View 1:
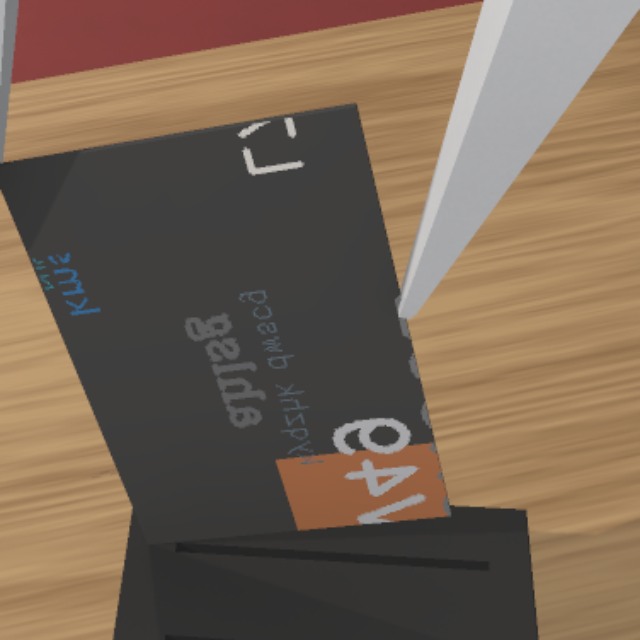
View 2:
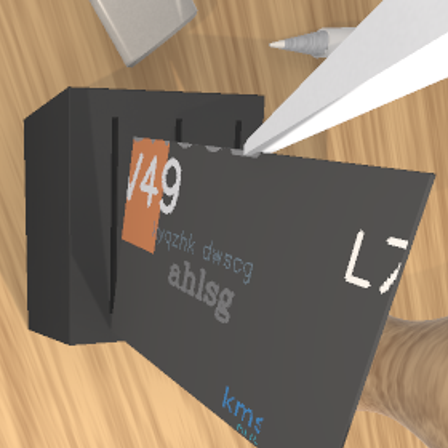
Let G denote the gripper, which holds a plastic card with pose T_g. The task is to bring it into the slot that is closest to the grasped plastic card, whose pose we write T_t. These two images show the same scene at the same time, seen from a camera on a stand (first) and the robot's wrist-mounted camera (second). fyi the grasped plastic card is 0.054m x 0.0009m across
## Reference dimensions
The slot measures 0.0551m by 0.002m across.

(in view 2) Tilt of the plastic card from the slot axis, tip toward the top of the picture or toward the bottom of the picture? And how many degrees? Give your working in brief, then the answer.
Tip at (122, 240)
50 mm back along its center line: (230, 291)
If it were straight, that would be at (238, 234)
The difference has a component of 56.9 px toward the bottom of the picture
At about 4.95 px/mm, that's 56.9 / 4.95 = 11.5 mm
Its rear end leans asin(11.5 / 50) = 13° that way, so its tip points toward the top of the picture
Final answer: 13° up

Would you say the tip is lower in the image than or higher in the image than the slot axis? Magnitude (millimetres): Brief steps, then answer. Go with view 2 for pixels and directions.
Tip at (122, 240), slot at (114, 218)
Gap along the axis ≈ 6.3 mm
Pushed straight in, it lands at (112, 240)
Its miss has a component of 21.9 px toward the bottom of the picture
Scale that way ≈ 3.52 px/mm
Offset = 21.9 / 3.52 = 6.2 mm
Final answer: 6.2 mm lower
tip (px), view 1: (295, 529)
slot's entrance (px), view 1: (330, 556)
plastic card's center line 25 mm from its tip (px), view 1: (264, 431)
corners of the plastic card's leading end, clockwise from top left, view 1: (156, 540), (443, 513), (443, 517), (155, 544)
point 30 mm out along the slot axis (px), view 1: (336, 439)
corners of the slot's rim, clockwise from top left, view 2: (111, 117), (118, 118), (116, 312), (109, 312)
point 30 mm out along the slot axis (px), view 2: (170, 211)
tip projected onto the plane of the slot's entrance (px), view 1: (295, 552)
